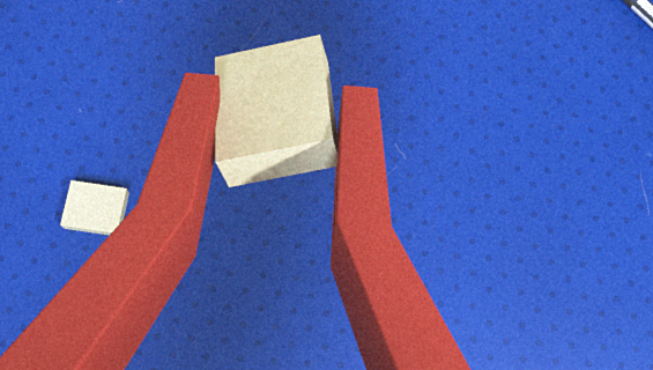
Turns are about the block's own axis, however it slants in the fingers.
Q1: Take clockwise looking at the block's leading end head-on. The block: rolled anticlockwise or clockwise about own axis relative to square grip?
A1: clockwise

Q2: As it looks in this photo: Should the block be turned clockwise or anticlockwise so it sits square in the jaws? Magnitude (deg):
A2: 15 degrees clockwise

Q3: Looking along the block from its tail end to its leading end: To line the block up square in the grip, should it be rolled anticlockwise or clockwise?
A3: clockwise
